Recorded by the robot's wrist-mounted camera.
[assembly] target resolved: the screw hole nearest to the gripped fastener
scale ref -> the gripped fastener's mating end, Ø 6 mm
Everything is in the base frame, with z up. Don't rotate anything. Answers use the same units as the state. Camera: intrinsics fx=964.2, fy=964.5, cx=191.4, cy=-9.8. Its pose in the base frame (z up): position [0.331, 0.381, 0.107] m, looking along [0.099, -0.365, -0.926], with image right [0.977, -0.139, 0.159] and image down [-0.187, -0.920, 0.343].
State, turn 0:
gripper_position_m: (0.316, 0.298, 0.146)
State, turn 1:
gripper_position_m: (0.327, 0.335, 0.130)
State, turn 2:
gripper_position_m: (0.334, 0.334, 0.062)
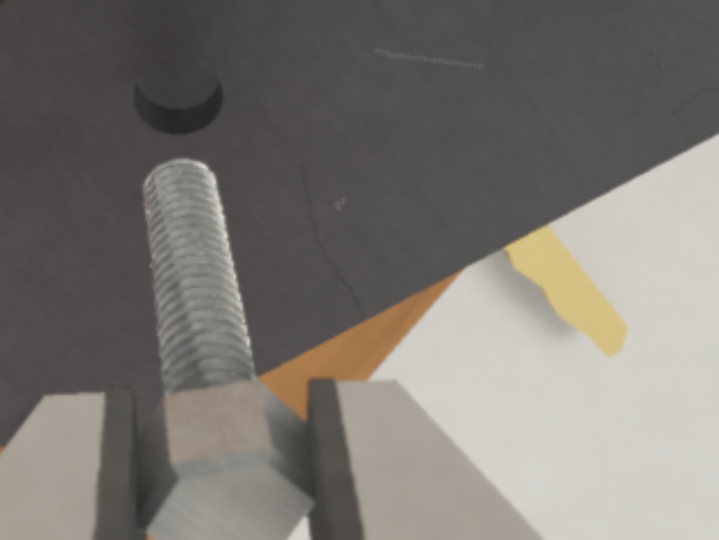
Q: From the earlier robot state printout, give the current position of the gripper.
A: (0.334, 0.334, 0.062)
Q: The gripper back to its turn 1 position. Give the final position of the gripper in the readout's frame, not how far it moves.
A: (0.327, 0.335, 0.130)
